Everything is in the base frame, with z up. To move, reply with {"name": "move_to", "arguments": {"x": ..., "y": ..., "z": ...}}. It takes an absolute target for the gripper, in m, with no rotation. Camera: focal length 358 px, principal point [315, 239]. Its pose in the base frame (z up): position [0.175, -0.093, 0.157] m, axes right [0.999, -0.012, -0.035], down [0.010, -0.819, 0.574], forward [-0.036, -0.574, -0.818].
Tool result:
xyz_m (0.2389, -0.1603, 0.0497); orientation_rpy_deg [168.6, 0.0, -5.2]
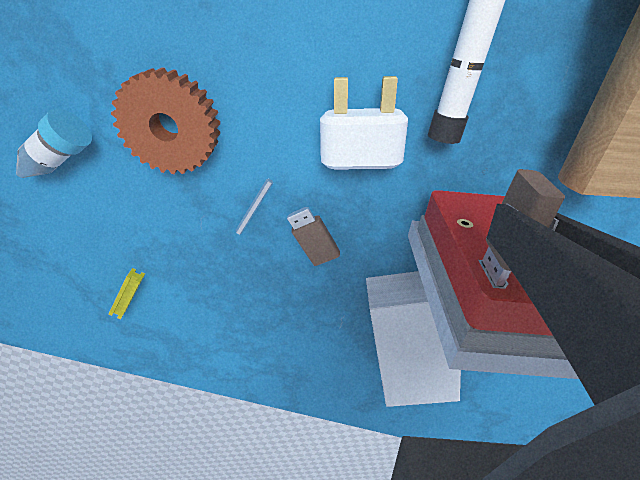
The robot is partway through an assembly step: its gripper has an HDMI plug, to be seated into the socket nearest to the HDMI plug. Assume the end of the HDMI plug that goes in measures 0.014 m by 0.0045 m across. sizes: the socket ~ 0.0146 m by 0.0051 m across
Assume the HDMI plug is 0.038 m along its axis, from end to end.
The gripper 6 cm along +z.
{"name": "move_to", "arguments": {"x": 0.2389, "y": -0.1603, "z": 0.1097}}
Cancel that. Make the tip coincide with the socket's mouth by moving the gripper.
{"name": "move_to", "arguments": {"x": 0.2389, "y": -0.1606, "z": 0.0496}}
